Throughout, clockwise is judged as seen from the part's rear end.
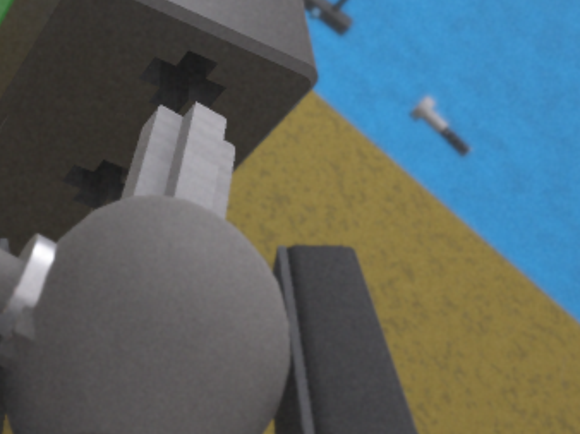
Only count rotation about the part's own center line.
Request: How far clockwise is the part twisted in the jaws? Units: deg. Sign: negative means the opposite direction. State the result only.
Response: +27
